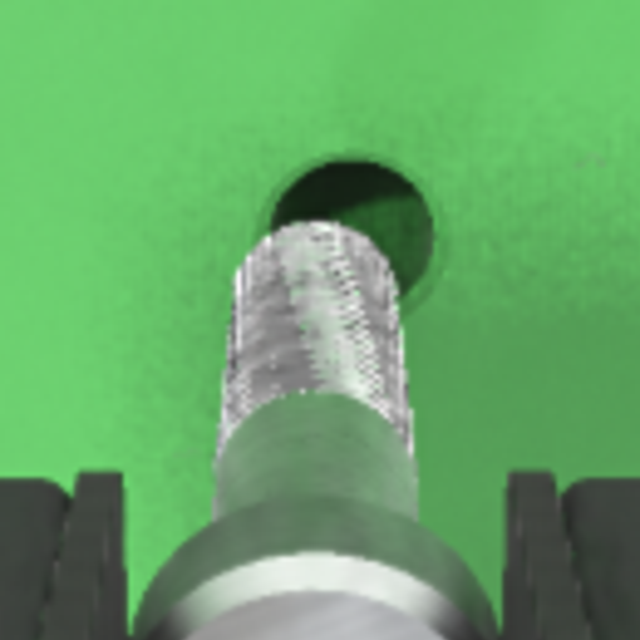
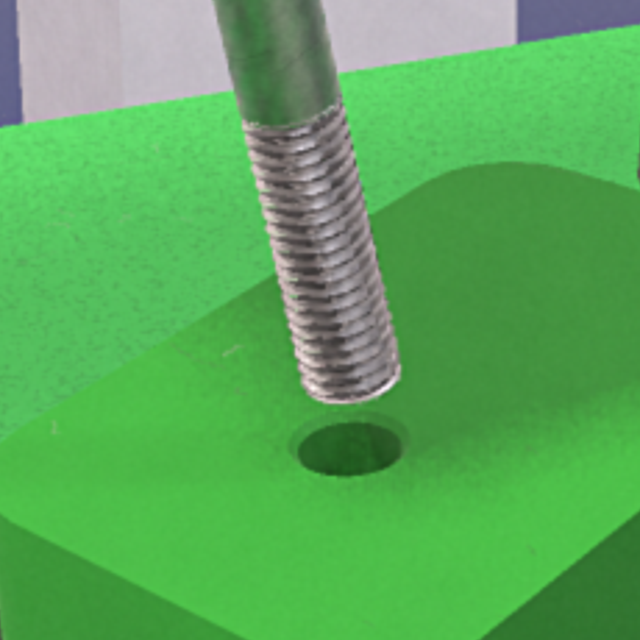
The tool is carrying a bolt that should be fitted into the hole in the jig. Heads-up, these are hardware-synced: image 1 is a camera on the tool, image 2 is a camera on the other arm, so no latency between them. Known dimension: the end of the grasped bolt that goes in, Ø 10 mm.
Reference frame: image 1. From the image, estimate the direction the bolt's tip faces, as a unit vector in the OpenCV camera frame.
[0.00, -0.39, 0.92]

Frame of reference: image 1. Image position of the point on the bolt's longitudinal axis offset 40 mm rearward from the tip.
(314, 552)

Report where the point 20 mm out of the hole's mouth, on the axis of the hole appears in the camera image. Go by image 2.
(334, 264)

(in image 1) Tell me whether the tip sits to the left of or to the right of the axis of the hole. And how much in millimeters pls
left, 2.4 mm

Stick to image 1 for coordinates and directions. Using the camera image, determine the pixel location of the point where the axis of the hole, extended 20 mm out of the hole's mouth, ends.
(360, 385)

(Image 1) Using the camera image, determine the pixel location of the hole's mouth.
(351, 243)

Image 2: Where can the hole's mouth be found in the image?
(349, 442)

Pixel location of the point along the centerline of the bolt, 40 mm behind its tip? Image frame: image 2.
(271, 19)

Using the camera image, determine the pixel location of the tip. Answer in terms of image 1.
(314, 298)

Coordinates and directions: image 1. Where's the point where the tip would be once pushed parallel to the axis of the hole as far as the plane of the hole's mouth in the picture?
(313, 241)

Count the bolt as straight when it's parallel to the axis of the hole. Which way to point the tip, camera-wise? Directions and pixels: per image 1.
Toward the camera.

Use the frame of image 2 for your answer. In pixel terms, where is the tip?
(352, 378)

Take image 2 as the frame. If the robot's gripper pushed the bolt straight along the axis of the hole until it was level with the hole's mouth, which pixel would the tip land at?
(359, 454)

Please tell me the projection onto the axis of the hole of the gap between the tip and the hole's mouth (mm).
8.6 mm
